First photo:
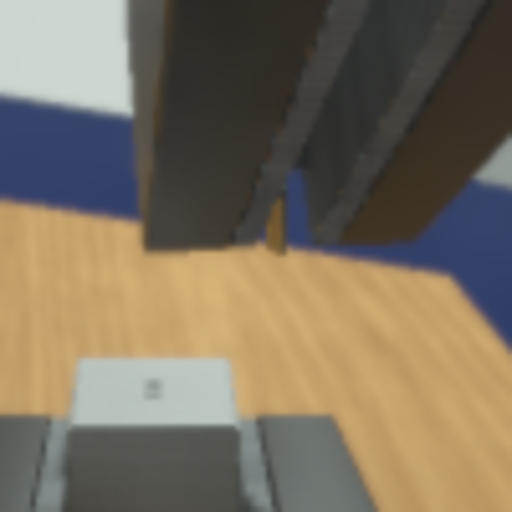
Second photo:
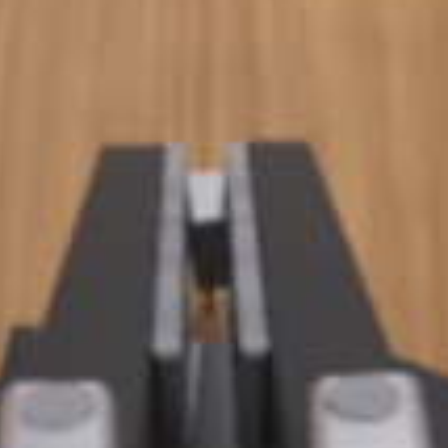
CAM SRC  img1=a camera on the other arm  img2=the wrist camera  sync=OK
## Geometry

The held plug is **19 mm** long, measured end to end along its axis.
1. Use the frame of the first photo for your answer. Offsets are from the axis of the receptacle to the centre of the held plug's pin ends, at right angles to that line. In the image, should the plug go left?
Yes
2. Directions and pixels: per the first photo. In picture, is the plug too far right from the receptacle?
Yes
